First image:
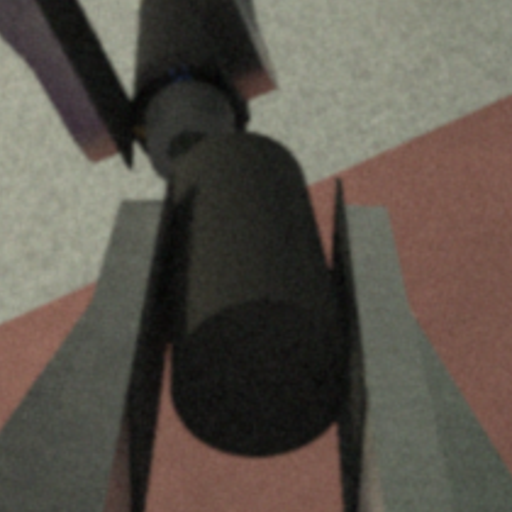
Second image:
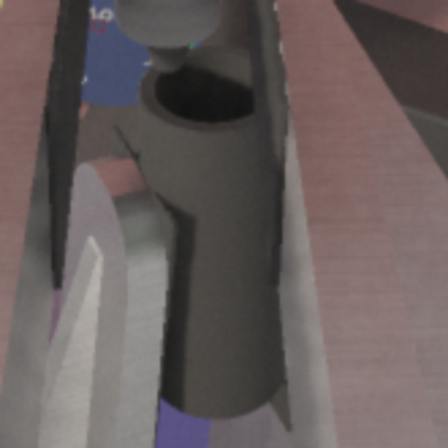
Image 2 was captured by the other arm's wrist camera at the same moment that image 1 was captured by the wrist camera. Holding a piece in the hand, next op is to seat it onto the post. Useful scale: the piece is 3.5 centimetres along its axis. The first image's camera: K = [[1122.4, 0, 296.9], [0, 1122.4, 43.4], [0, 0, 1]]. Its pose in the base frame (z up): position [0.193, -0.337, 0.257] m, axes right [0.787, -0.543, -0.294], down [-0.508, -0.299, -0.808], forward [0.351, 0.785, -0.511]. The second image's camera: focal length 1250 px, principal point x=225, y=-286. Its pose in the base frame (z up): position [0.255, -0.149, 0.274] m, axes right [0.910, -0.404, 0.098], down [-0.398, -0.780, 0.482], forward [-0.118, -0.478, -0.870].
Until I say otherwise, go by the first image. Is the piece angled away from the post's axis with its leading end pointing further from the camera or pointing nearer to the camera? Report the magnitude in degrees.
4° further
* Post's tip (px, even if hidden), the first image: x=191, y=172
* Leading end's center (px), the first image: x=238, y=193
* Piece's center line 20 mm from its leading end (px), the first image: x=250, y=285
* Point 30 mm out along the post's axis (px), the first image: x=196, y=329
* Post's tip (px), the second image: x=167, y=61
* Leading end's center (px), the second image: x=213, y=86
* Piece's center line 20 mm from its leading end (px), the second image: x=215, y=247
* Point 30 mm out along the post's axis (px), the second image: x=166, y=295
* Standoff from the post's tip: 4.8 mm
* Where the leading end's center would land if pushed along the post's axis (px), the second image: x=214, y=47
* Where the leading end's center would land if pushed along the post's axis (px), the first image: x=236, y=172
